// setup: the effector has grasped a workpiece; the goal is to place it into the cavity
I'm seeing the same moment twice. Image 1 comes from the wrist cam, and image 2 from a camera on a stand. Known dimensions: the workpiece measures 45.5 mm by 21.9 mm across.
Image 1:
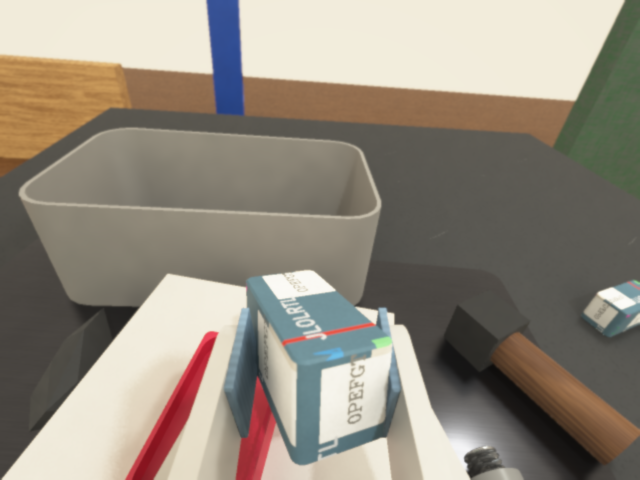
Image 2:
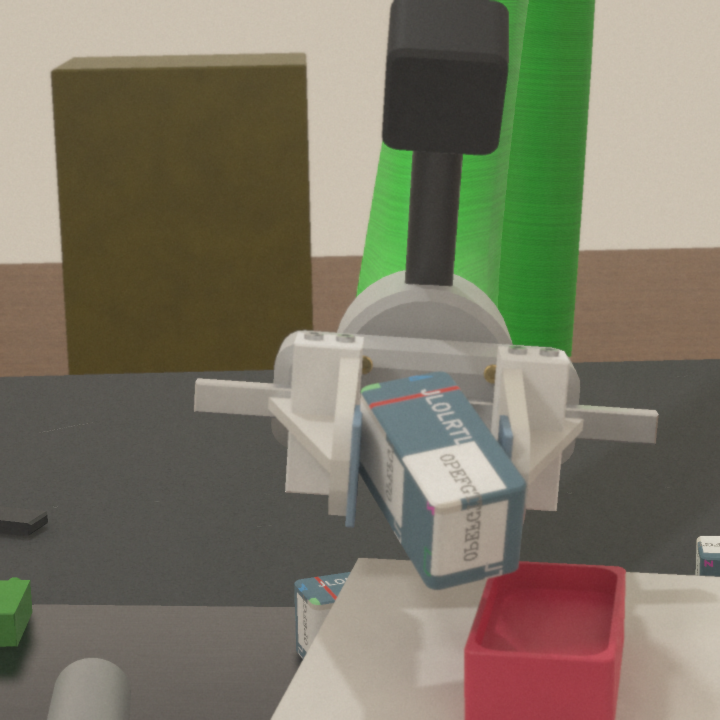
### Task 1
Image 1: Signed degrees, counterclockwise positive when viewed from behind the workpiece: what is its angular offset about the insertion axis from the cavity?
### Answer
+32
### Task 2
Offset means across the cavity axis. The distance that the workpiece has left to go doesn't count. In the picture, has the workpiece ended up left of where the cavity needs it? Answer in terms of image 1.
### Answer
No
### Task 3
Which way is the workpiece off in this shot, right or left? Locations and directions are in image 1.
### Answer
It's off to the right.
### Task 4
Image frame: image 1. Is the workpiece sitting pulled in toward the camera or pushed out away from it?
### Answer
Pulled in toward the camera, 7.8 mm.
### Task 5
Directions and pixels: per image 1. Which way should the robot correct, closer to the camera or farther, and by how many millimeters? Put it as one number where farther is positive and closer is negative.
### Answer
+7.8 mm
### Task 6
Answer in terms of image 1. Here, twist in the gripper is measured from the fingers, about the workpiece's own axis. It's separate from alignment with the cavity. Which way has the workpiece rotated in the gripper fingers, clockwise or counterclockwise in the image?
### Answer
Counterclockwise
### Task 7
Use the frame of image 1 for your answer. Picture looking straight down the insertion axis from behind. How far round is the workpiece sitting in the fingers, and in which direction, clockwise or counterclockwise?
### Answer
23° counterclockwise
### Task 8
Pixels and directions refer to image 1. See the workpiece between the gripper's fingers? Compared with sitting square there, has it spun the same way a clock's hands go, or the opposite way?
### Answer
It has spun the opposite way to a clock's hands, by 23°.
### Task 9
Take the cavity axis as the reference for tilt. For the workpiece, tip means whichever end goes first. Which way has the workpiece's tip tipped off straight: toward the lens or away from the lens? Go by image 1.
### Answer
Toward the lens, by 21°.
